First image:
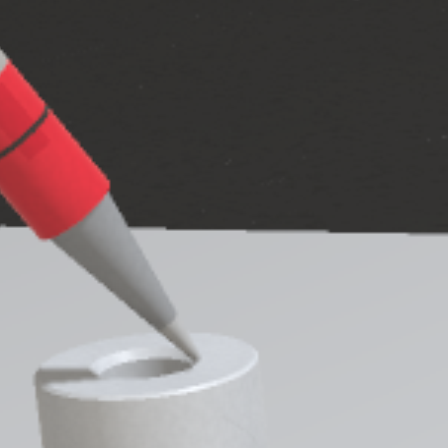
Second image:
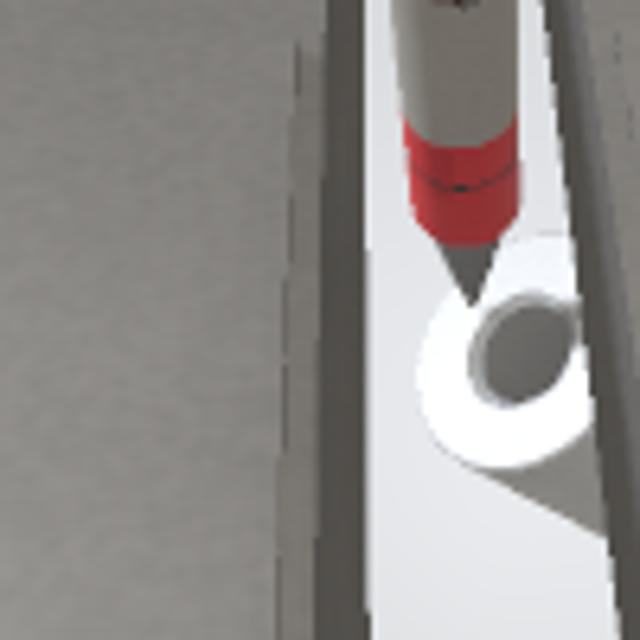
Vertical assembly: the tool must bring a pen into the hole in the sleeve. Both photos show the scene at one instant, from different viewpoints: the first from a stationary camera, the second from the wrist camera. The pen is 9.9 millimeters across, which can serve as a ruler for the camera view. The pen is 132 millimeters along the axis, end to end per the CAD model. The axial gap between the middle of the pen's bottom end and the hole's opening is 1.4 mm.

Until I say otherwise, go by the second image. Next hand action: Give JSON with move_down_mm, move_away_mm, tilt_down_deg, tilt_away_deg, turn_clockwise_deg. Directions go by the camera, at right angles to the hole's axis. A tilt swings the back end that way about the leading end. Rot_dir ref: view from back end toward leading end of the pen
{"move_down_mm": 1.3, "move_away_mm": -7.3, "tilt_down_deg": 20, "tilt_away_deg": 25, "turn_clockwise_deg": 0}
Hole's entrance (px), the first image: (145, 362)
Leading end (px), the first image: (196, 357)
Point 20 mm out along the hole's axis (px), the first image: (124, 190)
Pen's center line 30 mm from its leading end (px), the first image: (27, 154)
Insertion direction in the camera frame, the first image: [0.13, 0.98, 0.14]
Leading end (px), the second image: (472, 303)
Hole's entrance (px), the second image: (520, 349)
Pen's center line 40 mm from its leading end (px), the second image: (459, 96)
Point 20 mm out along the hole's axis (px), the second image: (401, 273)
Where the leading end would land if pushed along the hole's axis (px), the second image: (480, 308)
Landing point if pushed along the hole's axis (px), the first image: (198, 369)
